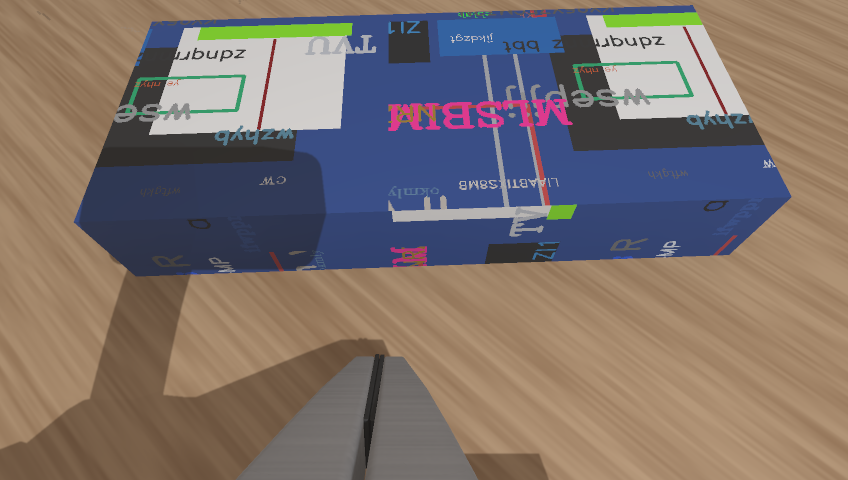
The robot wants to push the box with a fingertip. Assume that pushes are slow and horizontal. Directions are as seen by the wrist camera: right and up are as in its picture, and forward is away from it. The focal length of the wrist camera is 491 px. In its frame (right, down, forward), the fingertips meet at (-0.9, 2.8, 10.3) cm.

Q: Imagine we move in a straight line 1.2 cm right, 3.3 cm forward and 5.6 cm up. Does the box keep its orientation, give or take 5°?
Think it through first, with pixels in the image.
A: The push goes from (380, 375) to (434, 141).
In the image, it goes mostly up.
The center of mass is at (429, 133). Projected to the push's height, it's at (429, 146).
The push's line passes through the center of mass.
Pushing up, through the center of mass, slides it with almost no turn.
Answer: Yes.
